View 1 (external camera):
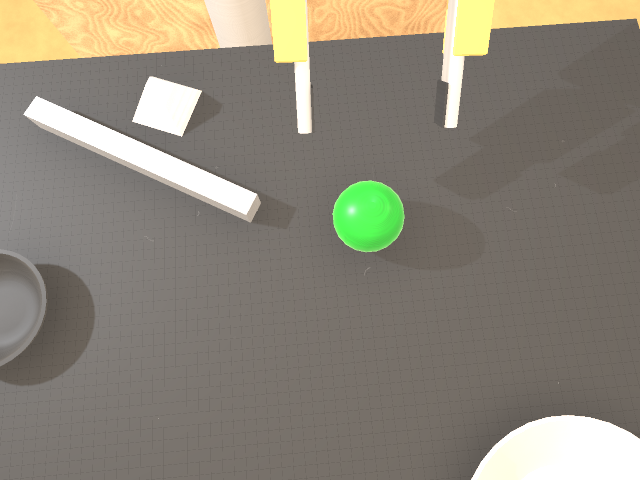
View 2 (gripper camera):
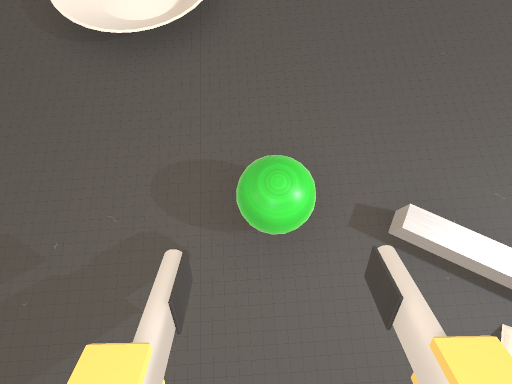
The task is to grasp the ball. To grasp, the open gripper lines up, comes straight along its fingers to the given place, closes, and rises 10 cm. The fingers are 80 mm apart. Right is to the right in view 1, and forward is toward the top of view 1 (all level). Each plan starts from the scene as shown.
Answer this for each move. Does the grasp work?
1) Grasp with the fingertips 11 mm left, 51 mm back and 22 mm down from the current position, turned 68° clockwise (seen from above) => No
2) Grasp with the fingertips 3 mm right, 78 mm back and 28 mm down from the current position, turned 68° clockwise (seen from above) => No
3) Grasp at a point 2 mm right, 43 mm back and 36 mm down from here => Yes
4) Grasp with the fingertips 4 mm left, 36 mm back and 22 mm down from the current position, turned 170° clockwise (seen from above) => No
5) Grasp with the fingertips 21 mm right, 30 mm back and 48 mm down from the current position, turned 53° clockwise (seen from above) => No
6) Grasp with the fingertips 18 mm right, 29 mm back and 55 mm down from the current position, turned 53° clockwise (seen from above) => No
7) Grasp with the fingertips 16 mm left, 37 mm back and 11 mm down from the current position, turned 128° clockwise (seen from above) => No
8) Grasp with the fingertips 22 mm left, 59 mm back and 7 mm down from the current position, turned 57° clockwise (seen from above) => No
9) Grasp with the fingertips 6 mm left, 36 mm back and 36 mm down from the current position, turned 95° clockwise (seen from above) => Yes
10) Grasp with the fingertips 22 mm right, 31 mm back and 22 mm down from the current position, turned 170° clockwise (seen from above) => No
